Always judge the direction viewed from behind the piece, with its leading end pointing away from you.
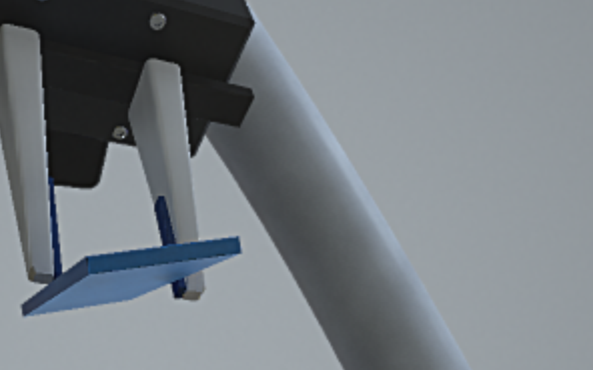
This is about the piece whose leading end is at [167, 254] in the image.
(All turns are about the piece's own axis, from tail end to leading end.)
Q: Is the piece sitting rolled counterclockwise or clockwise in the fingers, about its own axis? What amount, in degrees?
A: clockwise, 15°
